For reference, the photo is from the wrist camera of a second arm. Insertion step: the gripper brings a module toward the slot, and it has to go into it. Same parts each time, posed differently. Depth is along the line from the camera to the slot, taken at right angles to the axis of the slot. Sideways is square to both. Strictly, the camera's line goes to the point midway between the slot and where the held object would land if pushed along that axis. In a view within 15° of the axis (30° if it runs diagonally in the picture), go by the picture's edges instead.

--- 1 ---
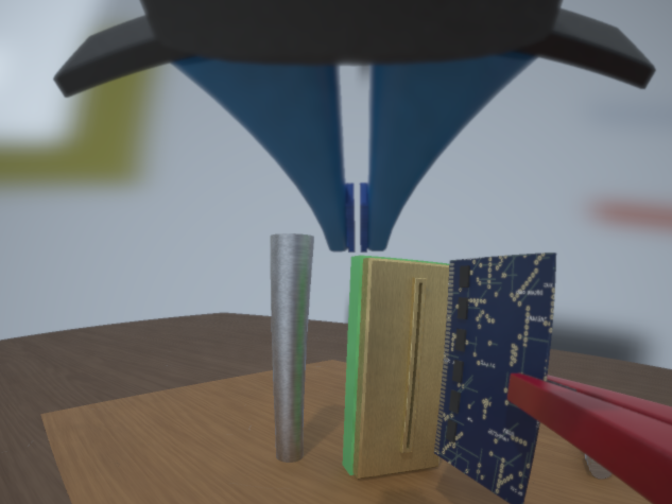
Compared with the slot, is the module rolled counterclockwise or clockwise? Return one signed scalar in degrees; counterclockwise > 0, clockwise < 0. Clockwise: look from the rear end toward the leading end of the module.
-1

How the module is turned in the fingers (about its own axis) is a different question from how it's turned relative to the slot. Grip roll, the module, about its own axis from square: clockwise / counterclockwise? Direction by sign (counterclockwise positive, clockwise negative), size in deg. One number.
-1

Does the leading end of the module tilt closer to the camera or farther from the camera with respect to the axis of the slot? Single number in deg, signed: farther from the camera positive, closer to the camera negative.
-1

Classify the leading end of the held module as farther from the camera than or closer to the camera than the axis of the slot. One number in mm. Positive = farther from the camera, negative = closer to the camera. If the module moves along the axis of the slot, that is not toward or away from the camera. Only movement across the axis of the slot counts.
-4.6
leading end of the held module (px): (444, 360)

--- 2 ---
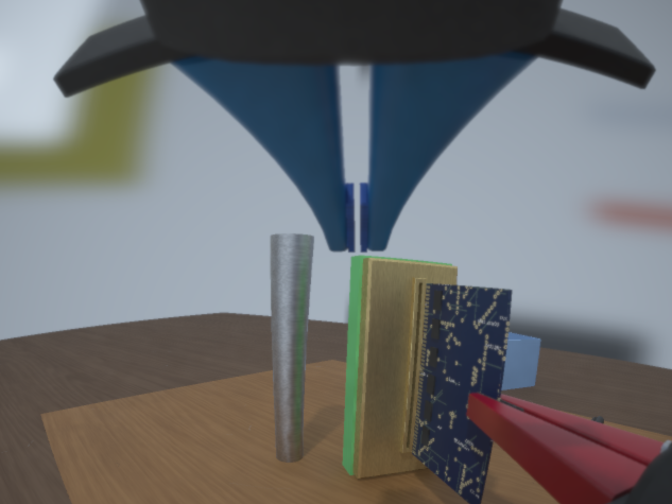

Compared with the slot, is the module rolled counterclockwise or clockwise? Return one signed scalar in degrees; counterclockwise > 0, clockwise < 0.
0

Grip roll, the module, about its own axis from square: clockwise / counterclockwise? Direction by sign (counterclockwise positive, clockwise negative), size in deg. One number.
0

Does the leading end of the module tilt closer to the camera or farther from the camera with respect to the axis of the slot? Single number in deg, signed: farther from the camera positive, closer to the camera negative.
0

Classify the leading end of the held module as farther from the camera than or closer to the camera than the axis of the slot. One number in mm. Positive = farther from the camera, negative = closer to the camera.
0.0
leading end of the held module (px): (421, 372)

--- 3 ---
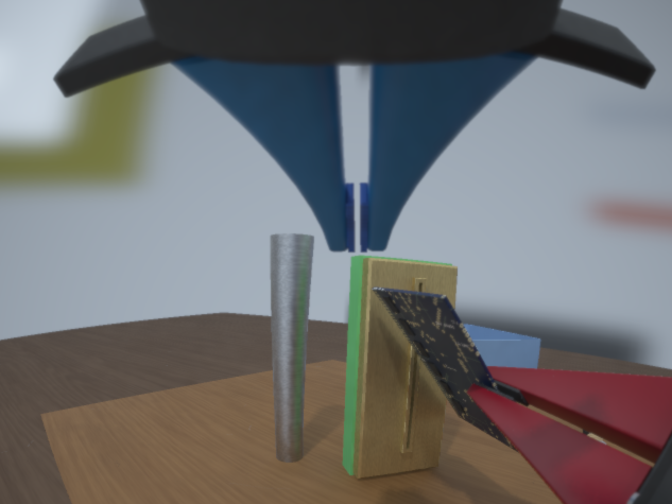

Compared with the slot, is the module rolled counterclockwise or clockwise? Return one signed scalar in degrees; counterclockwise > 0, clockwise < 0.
40

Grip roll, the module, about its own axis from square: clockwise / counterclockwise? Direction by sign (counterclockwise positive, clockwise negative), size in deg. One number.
-7

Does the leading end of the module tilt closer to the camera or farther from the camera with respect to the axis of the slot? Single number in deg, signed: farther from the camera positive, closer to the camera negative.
-1
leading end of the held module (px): (421, 357)

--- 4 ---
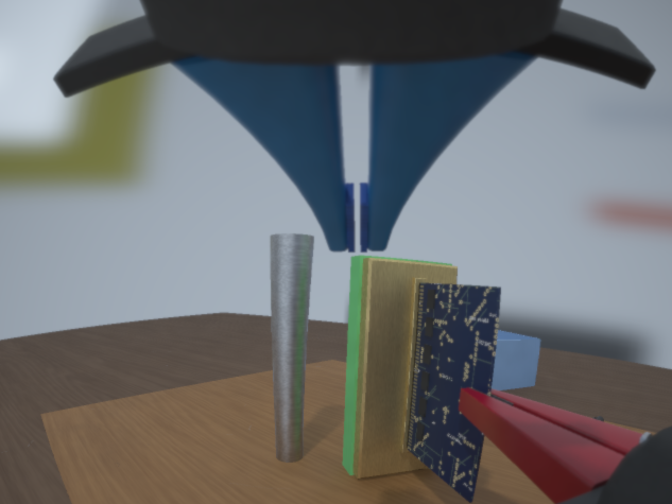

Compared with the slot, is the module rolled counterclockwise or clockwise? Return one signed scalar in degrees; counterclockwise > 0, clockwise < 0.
0

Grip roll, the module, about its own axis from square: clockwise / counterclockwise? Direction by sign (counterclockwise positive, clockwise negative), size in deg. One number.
0

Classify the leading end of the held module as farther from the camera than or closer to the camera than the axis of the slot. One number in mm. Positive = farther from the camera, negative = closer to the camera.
0.1
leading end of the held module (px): (415, 369)

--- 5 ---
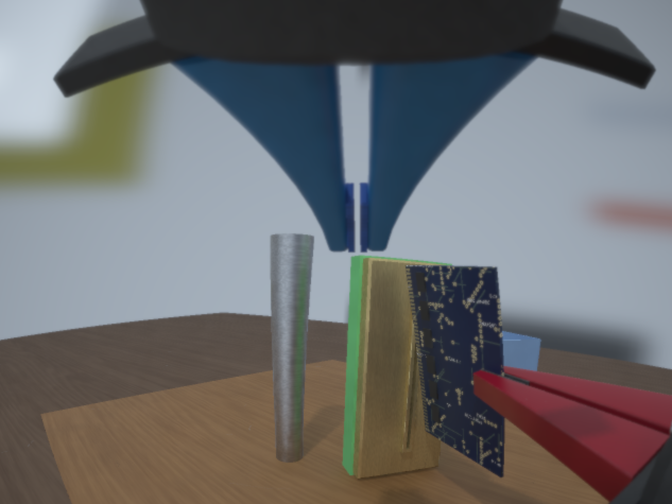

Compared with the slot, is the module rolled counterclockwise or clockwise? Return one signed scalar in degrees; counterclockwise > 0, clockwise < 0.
14

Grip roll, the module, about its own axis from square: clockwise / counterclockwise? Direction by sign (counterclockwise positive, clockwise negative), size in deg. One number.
0

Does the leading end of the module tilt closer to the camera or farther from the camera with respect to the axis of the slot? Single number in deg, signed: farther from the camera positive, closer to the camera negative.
-5

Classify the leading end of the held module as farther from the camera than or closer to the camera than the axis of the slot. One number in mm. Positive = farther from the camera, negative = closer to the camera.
-3.8
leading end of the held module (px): (418, 353)

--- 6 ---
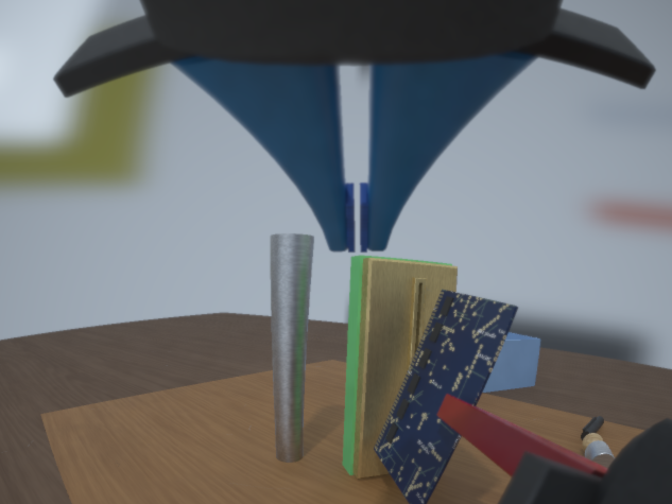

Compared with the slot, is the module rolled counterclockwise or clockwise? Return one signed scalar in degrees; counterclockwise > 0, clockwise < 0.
-19

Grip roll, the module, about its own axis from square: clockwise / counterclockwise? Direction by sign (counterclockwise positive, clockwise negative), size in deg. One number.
3

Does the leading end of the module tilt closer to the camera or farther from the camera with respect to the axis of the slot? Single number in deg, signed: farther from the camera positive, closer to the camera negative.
3

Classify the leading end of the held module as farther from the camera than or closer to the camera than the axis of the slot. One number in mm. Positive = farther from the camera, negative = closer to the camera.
-5.5
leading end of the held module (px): (408, 371)

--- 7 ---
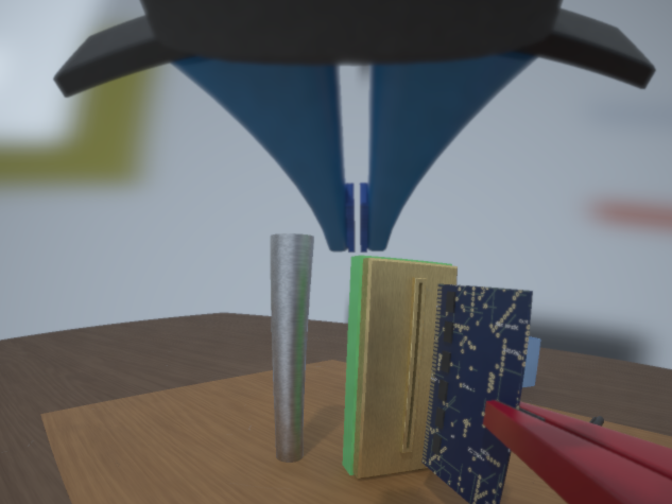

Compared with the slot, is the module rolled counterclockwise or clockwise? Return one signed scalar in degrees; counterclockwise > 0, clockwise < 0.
0

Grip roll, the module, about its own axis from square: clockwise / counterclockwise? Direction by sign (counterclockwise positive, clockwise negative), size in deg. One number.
0

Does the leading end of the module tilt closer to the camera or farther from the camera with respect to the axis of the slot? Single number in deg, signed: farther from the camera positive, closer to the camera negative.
0

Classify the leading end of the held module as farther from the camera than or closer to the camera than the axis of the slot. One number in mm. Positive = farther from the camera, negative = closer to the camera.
0.0
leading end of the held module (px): (432, 377)

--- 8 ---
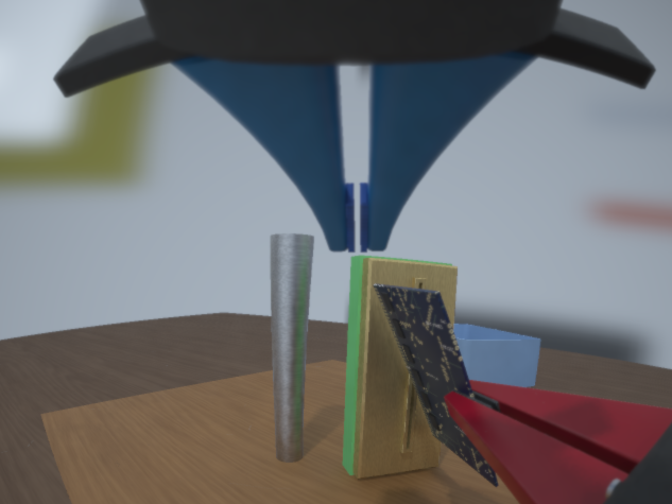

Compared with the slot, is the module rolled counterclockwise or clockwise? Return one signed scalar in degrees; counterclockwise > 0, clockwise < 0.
27

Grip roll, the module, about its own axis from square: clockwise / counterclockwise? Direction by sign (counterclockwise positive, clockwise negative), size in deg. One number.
-1

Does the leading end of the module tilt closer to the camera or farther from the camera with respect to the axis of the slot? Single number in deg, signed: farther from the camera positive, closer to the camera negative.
1

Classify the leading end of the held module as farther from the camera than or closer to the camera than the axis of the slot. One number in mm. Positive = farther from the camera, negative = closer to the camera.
-6.9
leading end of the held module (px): (407, 365)
